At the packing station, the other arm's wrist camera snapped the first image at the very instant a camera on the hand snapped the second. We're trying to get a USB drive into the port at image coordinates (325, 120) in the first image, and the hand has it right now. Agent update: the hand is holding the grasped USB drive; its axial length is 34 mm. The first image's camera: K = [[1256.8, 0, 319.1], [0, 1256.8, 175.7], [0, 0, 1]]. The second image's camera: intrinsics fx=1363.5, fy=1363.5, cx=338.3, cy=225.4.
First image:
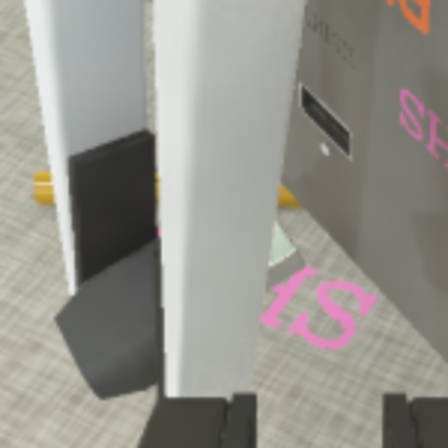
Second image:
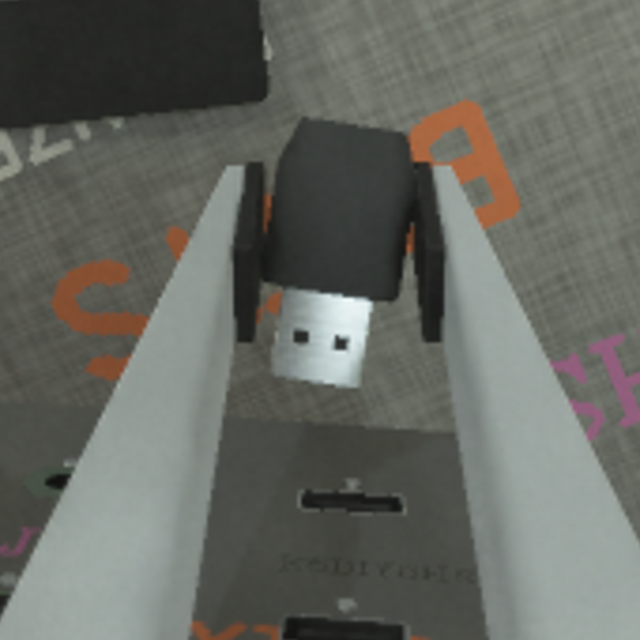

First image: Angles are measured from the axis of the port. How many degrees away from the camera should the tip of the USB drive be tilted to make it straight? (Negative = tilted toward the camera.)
14°
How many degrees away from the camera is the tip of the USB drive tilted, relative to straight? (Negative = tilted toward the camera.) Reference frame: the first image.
-14°
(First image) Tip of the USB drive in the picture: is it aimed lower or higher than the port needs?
higher
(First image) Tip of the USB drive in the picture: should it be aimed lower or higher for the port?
lower
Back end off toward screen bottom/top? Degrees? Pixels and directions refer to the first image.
Toward screen bottom, 5°
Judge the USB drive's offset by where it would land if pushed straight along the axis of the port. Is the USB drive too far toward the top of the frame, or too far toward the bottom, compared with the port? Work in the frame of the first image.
Too far toward the bottom
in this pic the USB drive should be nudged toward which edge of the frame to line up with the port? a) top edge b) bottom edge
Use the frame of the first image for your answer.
a
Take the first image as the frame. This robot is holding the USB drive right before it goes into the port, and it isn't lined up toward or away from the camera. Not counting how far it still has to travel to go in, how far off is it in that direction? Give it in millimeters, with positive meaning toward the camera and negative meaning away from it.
-4 mm
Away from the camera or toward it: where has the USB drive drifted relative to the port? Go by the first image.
Away from it
